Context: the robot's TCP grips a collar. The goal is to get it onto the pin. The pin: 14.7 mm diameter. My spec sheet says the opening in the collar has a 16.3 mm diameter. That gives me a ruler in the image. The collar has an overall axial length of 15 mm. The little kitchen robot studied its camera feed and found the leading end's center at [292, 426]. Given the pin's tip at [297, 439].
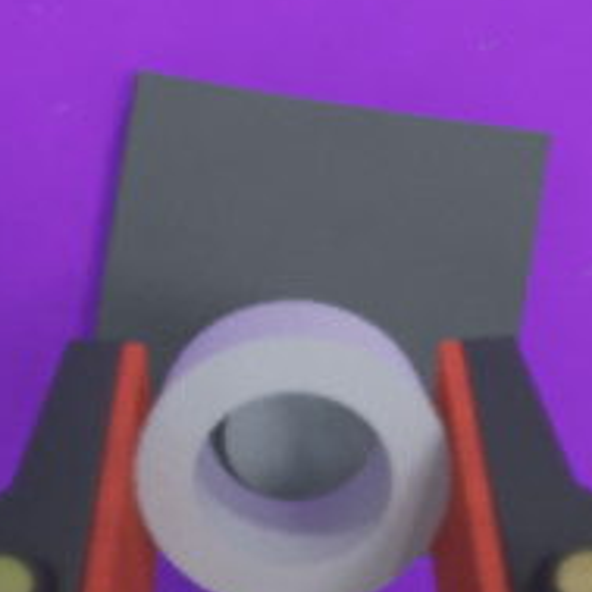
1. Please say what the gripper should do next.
Shift the collar 3.3 mm farther from the camera. Then push it straight on.
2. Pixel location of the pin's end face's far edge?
[298, 502]
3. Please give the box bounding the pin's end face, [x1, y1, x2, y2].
[225, 372, 369, 502]
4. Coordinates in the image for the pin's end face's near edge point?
[296, 372]
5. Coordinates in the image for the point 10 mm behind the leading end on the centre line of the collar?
[293, 461]
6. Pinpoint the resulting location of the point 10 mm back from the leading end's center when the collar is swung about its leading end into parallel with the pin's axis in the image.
[293, 461]
